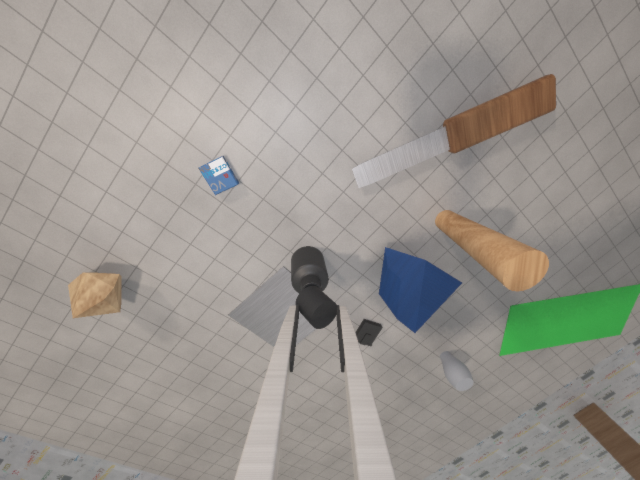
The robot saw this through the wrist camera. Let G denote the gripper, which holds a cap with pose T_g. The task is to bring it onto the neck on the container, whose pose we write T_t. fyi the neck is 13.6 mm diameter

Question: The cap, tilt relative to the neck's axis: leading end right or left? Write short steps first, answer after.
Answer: Leading end at (308, 298)
10 mm back along its center line: (317, 307)
If it were straight, that would be at (309, 309)
The difference has a component of 8.1 px right
At about 1.74 px/mm, that's 8.1 / 1.74 = 4.7 mm
Its rear end leans asin(4.7 / 10) = 28° that way, so its leading end points left
=> left
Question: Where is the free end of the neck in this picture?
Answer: (311, 291)
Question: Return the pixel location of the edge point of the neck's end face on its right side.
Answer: (322, 290)
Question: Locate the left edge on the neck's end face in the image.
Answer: (301, 293)
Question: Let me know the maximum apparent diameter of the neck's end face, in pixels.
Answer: 21 px
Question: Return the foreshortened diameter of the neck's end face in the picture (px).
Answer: 18 px
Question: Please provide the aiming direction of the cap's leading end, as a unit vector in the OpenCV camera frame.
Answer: [-0.56, -0.36, 0.75]
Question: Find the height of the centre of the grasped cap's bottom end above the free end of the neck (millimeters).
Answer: 8.9 mm
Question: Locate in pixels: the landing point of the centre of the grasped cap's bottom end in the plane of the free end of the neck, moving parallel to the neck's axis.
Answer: (307, 290)
